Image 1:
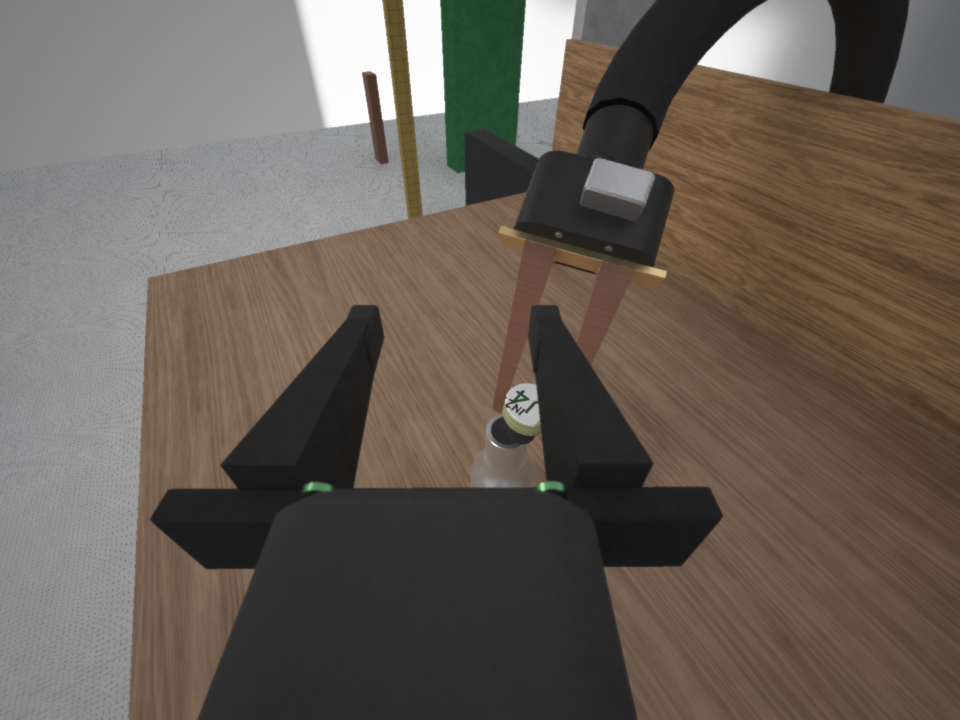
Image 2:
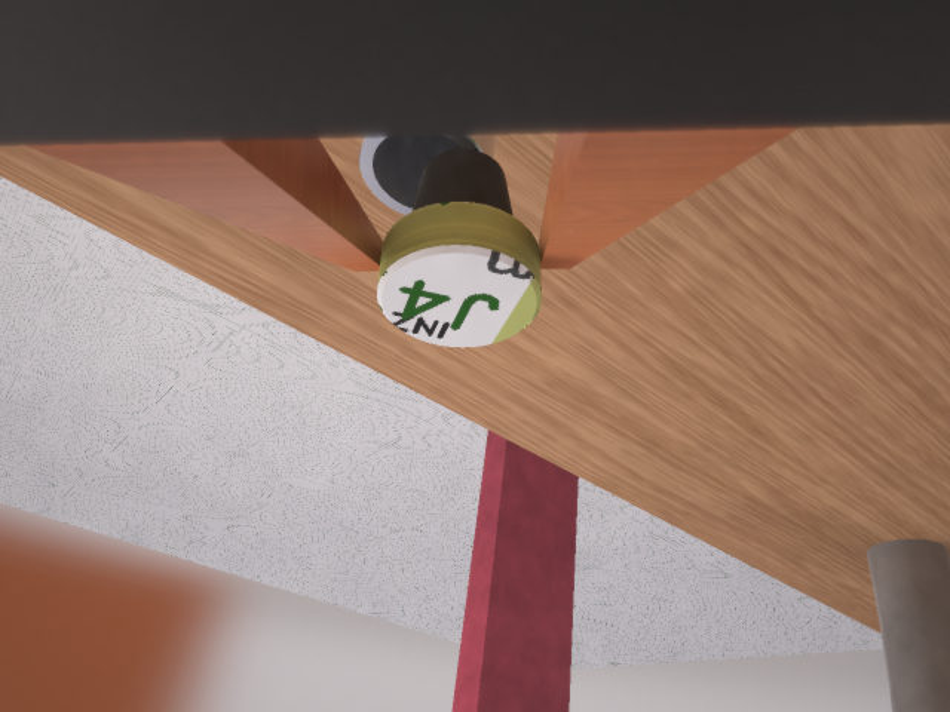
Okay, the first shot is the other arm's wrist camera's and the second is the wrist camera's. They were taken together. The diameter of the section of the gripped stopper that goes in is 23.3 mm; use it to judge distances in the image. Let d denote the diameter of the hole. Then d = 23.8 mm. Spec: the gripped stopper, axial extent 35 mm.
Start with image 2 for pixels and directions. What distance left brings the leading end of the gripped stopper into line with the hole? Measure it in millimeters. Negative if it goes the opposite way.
9.3
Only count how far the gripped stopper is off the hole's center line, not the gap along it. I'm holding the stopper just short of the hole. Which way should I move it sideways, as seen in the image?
Left.
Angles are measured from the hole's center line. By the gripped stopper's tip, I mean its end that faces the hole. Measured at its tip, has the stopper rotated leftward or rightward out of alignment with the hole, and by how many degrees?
Leftward, 6°
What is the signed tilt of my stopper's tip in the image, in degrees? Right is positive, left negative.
-6°
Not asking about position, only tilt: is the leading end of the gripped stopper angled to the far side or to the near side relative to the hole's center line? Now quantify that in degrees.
0 degrees
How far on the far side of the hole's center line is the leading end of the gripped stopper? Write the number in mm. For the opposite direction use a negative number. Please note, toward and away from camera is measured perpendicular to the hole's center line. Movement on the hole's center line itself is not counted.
-2.4
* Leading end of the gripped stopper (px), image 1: [521, 432]
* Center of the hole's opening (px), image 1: [507, 430]
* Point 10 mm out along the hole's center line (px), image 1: [508, 421]
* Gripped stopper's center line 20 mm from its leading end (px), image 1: [526, 416]
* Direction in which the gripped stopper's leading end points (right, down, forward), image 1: [-0.10, 0.66, 0.75]
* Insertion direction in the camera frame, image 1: [-0.01, 0.71, 0.71]
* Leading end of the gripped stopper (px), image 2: [463, 182]
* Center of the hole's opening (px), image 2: [423, 173]
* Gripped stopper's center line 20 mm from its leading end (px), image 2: [461, 249]
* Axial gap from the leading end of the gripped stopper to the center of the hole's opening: 2.3 mm
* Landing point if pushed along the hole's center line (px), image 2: [465, 175]
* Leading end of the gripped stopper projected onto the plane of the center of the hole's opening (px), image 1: [521, 434]
